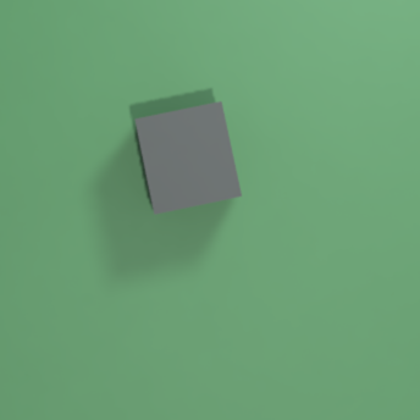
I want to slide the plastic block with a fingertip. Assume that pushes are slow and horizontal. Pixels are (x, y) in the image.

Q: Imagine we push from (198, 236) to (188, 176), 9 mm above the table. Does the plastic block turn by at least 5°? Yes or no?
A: No
